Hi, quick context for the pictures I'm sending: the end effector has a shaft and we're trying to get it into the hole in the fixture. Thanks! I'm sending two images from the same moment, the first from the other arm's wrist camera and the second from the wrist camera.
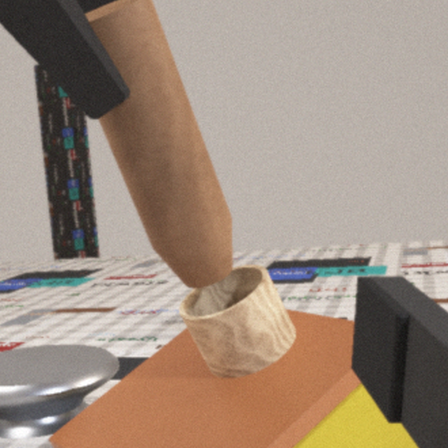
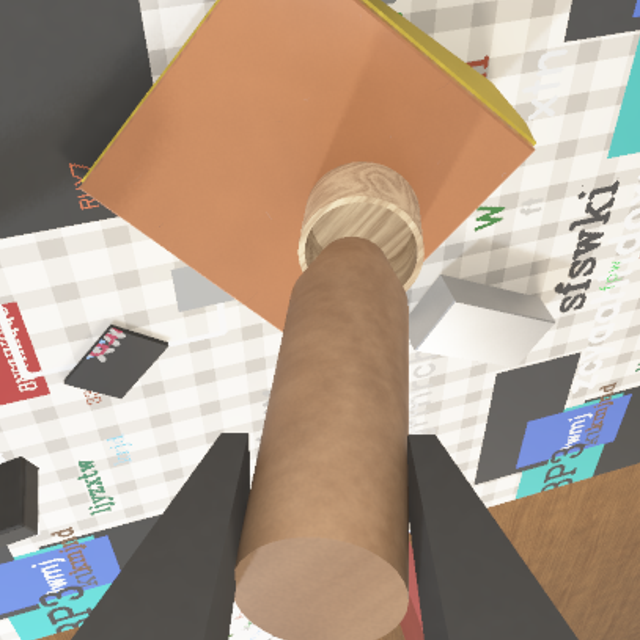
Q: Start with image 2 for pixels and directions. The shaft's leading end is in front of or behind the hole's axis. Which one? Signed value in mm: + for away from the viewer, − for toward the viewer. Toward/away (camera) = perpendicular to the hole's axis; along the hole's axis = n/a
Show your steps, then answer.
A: Image 2: tip at (353, 265), hole at (360, 253)
Image 1: tip at (208, 274), hole at (222, 291)
Let g be the gap along the axis, d the offset away from image 2's camera, and s the offset to the right in image 2
s ≈ -1.9 mm
In image 2 it looks 3.1 mm out along the axis: 0.46 g + 0.89 d + 0.01 s = 3.1
In image 1 it looks 7.3 mm out along the axis: 0.92 g - 0.16 d + 0.35 s = 7.3
Solving: g = 8.5 mm, d = -0.9 mm
So: -0.9
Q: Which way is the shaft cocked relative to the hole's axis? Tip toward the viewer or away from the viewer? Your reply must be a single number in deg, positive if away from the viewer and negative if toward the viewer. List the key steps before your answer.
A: Tip at (353, 265)
50 mm back along its center line: (338, 406)
If it were straight, that would be at (346, 385)
The difference has a component of 22.9 px away from the viewer
At about 4.09 px/mm, that's 22.9 / 4.09 = 5.6 mm
Its tail end leans asin(5.6 / 50) = 6° that way, so its tip points toward the viewer
So: -6
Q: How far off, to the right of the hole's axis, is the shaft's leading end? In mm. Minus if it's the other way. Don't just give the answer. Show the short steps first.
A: Tip at (353, 265), hole at (360, 253)
Gap along the axis ≈ 8.5 mm
Pushed straight in, it lands at (354, 250)
Its miss has a component of 7.0 px to the left
Scale that way ≈ 3.79 px/mm
Offset = 7.0 / 3.79 = 1.8 mm
So: -1.8
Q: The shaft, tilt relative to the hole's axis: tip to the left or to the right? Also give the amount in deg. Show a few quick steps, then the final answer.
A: Tip at (353, 265)
50 mm back along its center line: (338, 406)
If it were straight, that would be at (346, 385)
The difference has a component of 6.5 px to the left
At about 5.01 px/mm, that's 6.5 / 5.01 = 1.3 mm
Its tail end leans asin(1.3 / 50) = 1° that way, so its tip points to the right
So: Right, 1°
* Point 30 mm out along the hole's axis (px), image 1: (184, 216)
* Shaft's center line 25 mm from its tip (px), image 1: (182, 209)
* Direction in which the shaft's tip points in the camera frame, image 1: [0.36, 0.84, 0.40]
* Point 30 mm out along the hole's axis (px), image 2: (358, 313)
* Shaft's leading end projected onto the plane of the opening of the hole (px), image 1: (218, 294)
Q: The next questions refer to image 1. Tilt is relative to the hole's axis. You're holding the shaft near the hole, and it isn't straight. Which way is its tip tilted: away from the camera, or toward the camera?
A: away
